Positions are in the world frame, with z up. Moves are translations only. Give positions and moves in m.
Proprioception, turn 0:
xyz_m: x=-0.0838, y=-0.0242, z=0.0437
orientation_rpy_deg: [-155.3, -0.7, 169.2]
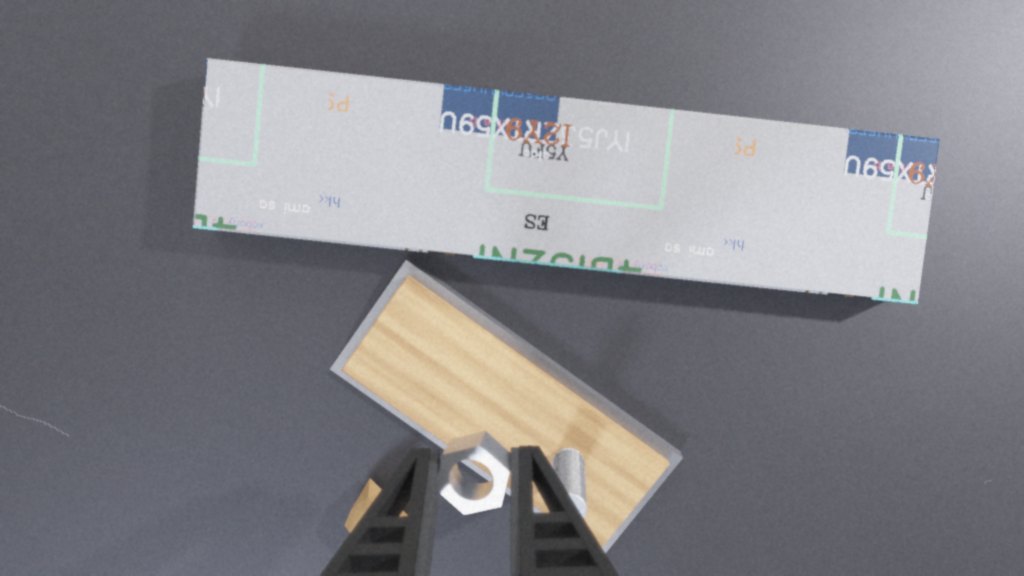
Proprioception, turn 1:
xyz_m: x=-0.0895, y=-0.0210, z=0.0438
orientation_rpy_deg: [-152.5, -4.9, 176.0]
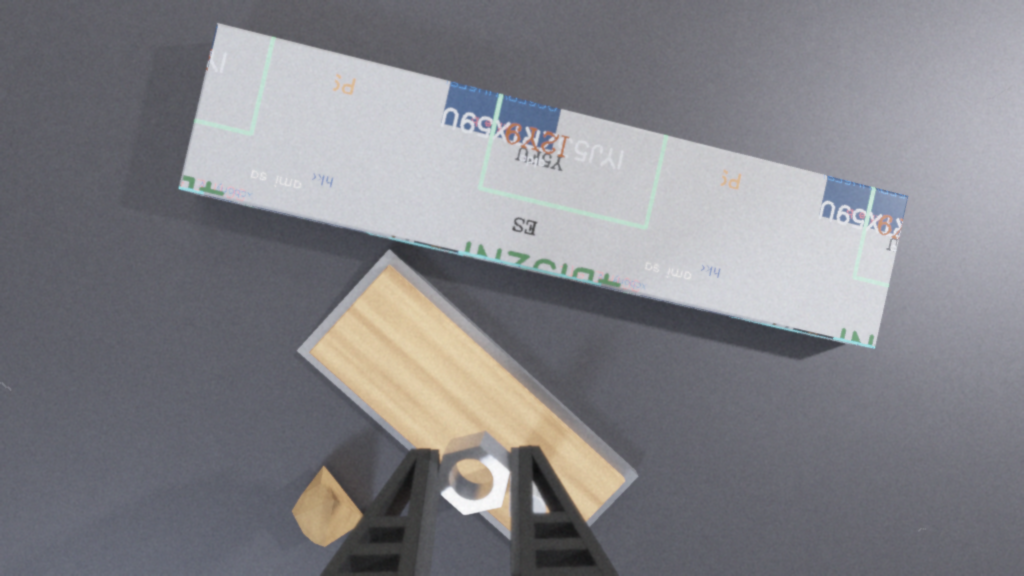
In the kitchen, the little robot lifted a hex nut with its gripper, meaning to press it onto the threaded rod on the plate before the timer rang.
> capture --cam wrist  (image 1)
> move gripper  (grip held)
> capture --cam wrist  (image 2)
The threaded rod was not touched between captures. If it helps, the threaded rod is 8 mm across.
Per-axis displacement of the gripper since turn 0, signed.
x=-0.0057, y=0.0032, z=0.0001
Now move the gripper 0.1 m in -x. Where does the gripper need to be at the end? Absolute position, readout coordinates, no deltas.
x=-0.1895, y=-0.0210, z=0.0438
